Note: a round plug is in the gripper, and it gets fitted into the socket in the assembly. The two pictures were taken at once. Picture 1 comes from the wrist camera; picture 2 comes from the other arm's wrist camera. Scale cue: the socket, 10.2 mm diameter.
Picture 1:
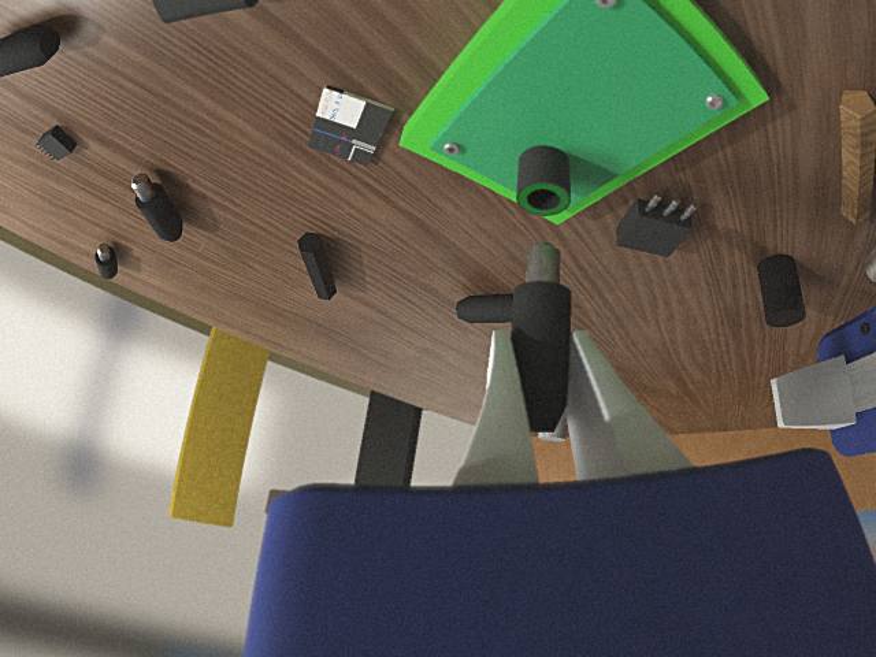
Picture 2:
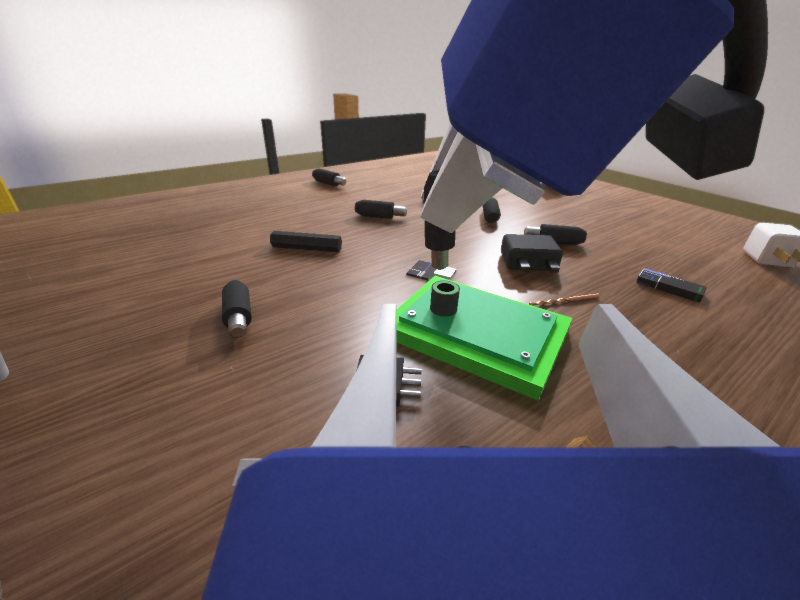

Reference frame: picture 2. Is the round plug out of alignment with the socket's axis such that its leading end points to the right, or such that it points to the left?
right

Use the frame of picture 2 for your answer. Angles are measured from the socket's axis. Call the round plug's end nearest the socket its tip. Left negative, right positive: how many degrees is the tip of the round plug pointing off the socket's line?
4°

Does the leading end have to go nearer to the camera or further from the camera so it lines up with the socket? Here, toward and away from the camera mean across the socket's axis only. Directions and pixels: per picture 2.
further

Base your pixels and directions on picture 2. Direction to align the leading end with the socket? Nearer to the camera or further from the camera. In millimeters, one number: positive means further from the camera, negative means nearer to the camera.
2
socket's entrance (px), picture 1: [543, 199]
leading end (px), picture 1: [544, 247]
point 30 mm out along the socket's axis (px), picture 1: [540, 289]
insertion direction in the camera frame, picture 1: [0.15, -0.92, 0.35]
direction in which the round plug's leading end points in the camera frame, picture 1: [0.12, -0.95, 0.28]
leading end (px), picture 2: [439, 266]
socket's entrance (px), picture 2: [445, 287]
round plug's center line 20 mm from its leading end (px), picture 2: [440, 234]
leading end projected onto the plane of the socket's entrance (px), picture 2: [437, 288]
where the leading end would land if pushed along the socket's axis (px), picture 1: [545, 209]

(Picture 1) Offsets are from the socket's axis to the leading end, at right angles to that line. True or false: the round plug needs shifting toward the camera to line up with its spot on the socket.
True
